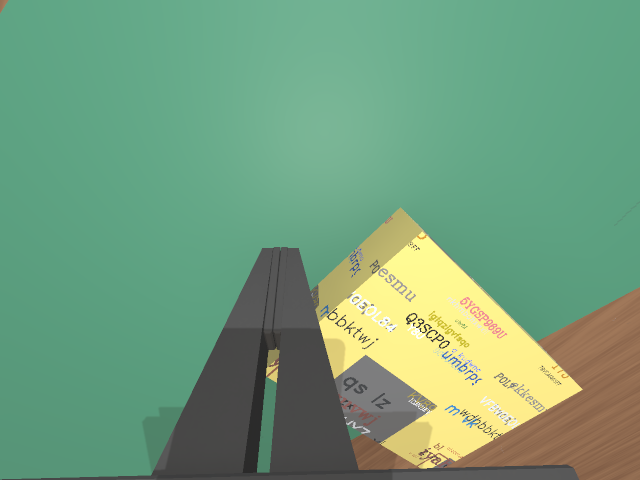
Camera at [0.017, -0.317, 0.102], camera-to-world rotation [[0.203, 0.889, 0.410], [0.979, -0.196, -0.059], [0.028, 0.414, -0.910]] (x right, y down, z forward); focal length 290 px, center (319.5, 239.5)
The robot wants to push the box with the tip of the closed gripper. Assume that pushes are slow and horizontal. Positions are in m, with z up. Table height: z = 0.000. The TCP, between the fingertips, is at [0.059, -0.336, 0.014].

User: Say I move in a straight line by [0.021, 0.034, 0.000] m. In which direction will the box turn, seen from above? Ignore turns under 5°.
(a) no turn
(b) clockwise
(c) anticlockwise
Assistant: b
